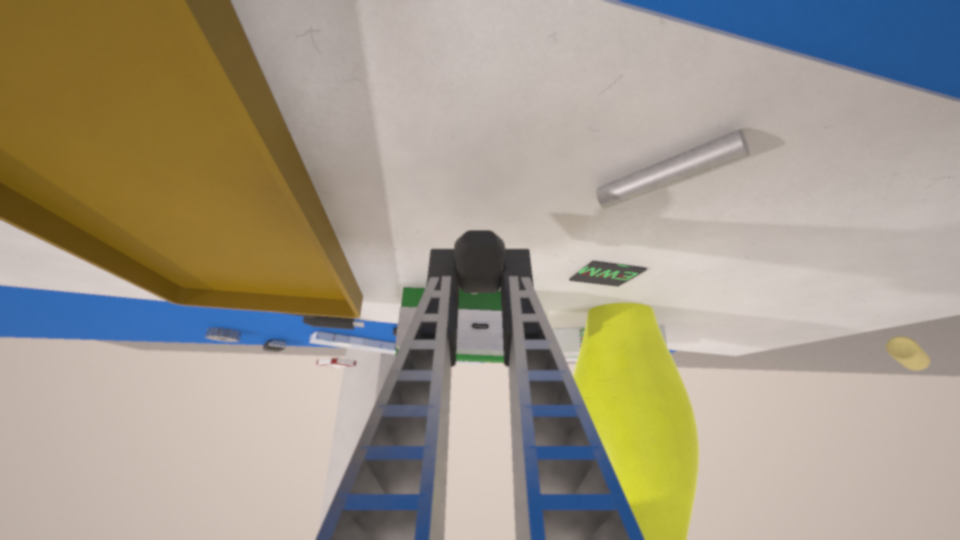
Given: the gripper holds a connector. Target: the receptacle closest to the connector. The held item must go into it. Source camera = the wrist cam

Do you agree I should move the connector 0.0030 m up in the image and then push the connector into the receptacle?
Not yet. Twist the connector 2 degrees clockwise, as seen from its tail end. Then make that move, and push it straight in.

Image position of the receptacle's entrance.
[480, 326]

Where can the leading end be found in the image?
[480, 289]

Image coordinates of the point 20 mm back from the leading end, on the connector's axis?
[479, 268]

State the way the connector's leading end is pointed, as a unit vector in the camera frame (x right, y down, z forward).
[0.01, 0.36, 0.93]

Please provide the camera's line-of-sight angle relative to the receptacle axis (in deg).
13

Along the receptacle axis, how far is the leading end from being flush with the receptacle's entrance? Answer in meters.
Can't tell exactly from nearly end-on: about 0.0600 to 0.0820 m. A side view would settle it.

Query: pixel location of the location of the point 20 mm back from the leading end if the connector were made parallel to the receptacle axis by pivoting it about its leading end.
[480, 269]

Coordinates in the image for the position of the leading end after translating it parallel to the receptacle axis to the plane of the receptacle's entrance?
[480, 332]
